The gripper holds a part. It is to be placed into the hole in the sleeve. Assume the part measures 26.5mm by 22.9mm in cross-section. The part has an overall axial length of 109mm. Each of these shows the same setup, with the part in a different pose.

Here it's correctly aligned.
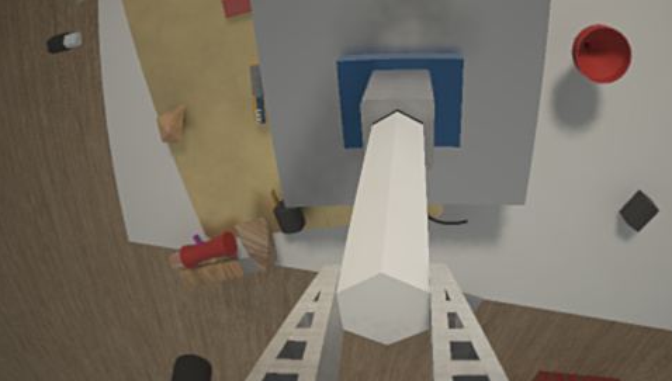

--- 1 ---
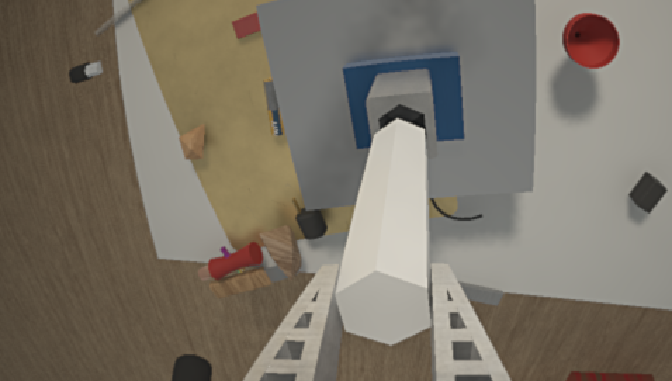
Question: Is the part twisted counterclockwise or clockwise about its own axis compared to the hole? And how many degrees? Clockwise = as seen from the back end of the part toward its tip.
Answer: 0°

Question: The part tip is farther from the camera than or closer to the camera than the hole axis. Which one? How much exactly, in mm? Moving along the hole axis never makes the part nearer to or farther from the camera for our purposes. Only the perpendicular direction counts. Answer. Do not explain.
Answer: 0.2 mm farther

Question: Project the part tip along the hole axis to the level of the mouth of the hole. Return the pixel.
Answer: x=402, y=128

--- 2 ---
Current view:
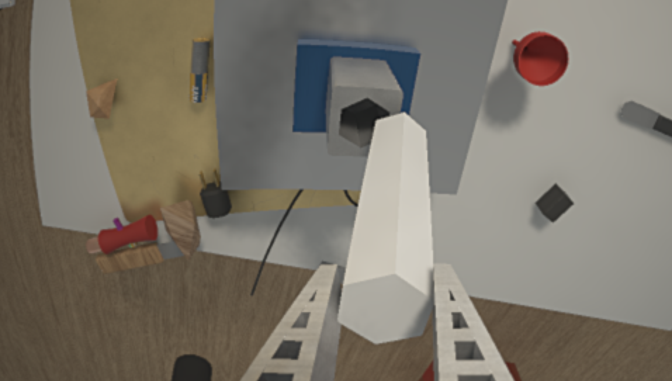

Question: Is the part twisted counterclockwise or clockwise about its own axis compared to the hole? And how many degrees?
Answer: 4° clockwise

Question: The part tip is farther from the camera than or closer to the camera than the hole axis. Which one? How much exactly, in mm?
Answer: 6.5 mm farther

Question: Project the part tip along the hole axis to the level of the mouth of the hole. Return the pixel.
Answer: x=393, y=126

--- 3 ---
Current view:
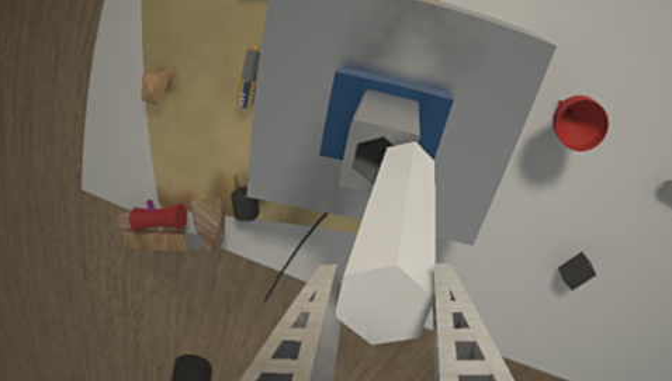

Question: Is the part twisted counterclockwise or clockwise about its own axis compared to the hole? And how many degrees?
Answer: 1° clockwise

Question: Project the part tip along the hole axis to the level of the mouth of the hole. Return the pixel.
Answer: x=407, y=161

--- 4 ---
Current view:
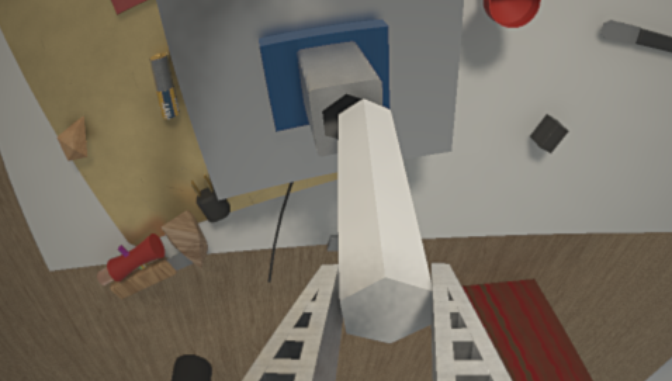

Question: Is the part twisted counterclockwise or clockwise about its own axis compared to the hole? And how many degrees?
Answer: 0°

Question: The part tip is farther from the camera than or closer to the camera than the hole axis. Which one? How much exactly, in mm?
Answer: 1.8 mm farther

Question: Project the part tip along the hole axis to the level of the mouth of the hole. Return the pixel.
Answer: x=361, y=116

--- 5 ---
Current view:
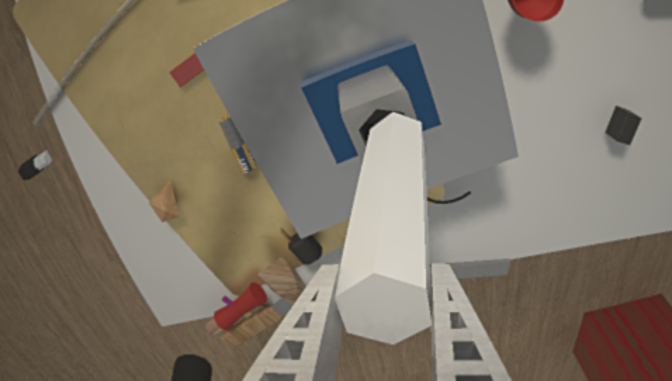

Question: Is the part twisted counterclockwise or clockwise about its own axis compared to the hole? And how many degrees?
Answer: 10° clockwise

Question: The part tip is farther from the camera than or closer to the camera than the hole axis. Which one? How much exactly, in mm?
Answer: 0.6 mm closer

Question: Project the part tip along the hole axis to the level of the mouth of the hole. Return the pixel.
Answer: x=393, y=128

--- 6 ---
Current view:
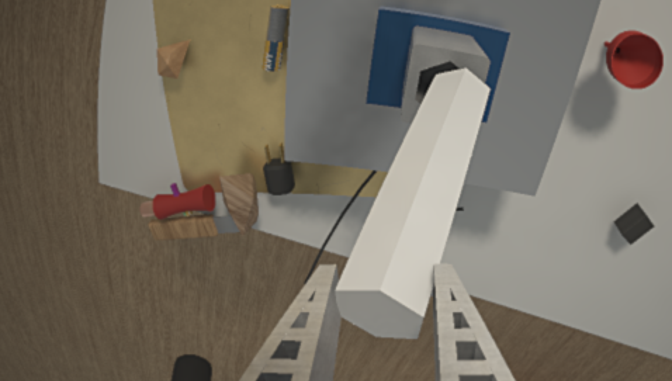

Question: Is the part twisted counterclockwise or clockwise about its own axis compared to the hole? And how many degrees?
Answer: 1° counterclockwise

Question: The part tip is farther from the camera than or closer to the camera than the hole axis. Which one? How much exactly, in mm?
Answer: 2.1 mm farther

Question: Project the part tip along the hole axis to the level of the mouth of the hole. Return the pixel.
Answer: x=459, y=90

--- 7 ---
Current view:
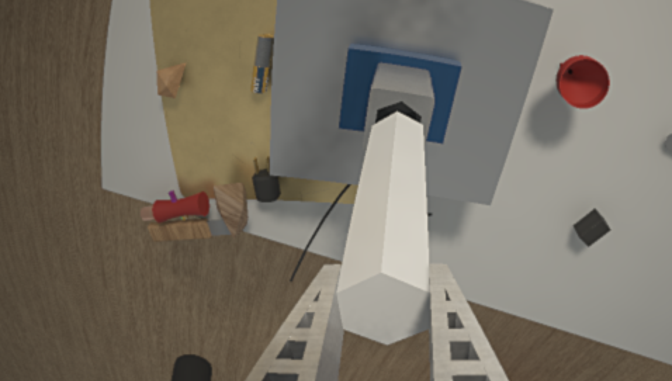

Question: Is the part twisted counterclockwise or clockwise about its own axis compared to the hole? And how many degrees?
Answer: 11° counterclockwise

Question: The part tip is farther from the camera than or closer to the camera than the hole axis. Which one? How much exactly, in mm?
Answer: 4.7 mm closer

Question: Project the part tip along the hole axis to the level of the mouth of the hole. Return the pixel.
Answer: x=399, y=116
